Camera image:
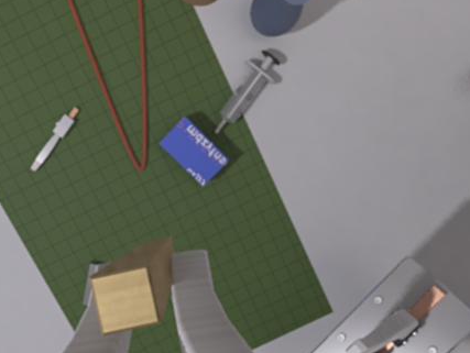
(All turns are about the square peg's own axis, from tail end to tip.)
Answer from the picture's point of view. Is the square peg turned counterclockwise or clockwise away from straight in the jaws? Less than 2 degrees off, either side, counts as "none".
Counterclockwise
